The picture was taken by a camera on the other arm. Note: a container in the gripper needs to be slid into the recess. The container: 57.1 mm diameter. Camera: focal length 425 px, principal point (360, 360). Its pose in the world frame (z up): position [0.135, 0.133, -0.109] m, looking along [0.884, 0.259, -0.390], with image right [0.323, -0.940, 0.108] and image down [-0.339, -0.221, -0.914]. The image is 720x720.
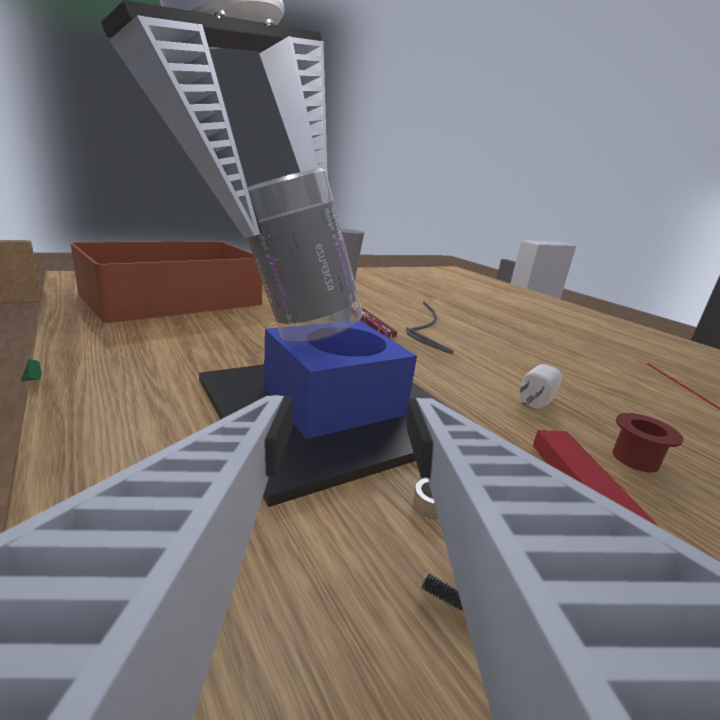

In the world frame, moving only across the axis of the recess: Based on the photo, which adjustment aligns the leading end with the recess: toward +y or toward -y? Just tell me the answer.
-y
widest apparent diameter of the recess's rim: 80 px
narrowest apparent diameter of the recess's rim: 28 px
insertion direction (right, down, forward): [-0.11, 0.91, 0.39]
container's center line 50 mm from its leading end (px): (300, 253)
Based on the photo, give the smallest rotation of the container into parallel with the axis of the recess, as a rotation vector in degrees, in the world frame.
[19, 7, 0]
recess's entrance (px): (347, 340)
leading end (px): (322, 326)
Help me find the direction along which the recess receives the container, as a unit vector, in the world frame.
[0.00, 0.00, -1.00]
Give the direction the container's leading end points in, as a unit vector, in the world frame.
[0.11, -0.33, -0.94]
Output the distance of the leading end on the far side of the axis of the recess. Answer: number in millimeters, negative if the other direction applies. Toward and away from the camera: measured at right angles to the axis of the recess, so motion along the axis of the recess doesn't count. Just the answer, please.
-20.2
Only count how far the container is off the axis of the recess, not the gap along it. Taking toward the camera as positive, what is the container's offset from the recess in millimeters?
20.2 mm
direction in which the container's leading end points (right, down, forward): [0.25, 0.89, 0.38]
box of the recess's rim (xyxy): [306, 327, 386, 356]
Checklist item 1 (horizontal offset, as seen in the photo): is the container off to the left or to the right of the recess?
Left
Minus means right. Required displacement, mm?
-17.9 mm
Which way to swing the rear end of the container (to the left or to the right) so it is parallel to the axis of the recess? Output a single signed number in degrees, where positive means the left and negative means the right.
-20
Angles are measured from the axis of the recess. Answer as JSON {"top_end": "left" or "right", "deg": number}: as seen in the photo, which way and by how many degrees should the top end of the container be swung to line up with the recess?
{"top_end": "right", "deg": 20}
